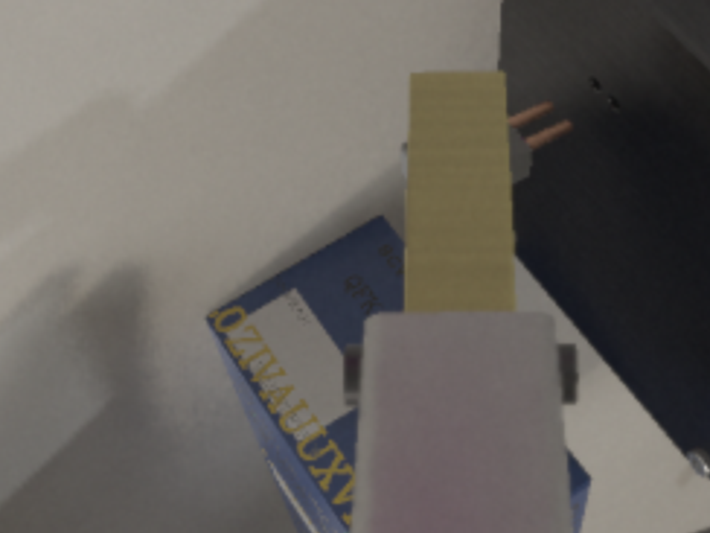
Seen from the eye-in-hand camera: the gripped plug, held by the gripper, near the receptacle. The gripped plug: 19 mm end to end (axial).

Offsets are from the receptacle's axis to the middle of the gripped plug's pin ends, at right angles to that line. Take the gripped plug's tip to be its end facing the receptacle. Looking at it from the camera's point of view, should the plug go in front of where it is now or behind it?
behind
